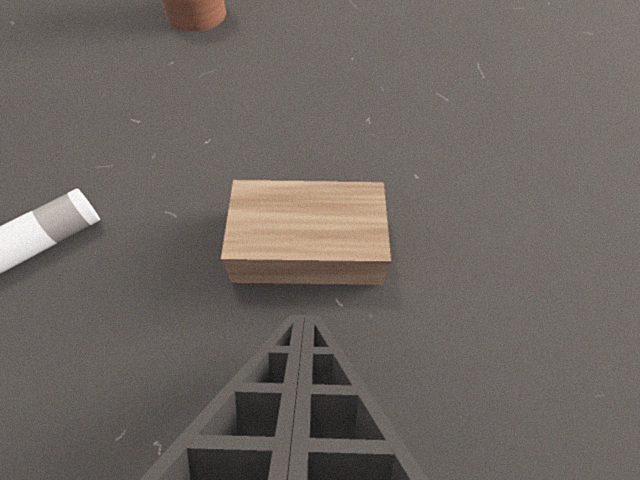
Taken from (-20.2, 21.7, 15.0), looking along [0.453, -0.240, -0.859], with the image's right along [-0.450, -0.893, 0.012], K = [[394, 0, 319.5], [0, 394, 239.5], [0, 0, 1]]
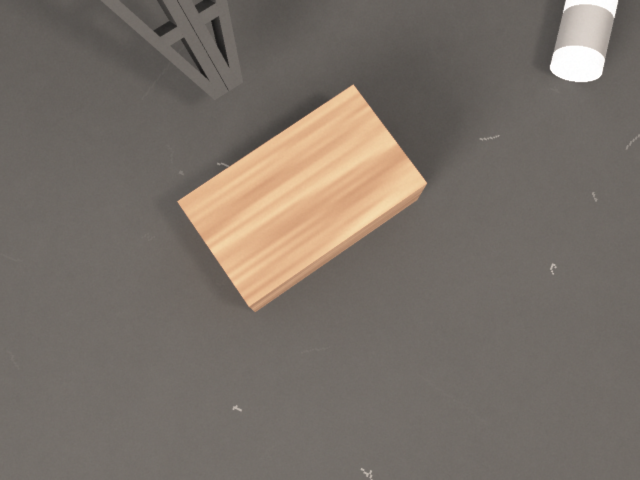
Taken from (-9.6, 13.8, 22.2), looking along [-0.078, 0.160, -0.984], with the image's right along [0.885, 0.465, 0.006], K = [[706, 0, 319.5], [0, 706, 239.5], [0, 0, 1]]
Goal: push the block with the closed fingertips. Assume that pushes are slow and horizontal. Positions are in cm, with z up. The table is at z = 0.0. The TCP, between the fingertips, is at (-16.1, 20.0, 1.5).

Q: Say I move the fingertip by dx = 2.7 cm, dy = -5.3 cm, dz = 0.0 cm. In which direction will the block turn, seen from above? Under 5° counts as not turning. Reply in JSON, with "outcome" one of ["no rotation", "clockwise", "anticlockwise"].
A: {"outcome": "anticlockwise"}
